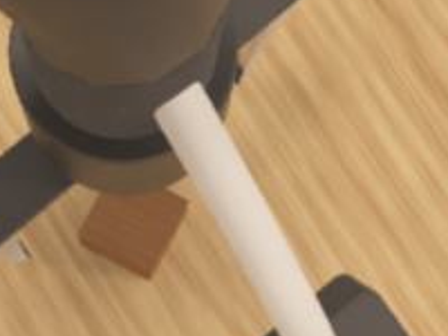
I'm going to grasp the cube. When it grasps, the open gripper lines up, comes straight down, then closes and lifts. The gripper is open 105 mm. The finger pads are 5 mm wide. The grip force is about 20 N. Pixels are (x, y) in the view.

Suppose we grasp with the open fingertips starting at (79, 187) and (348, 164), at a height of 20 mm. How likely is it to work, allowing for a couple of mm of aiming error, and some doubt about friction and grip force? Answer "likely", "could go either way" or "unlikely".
unlikely
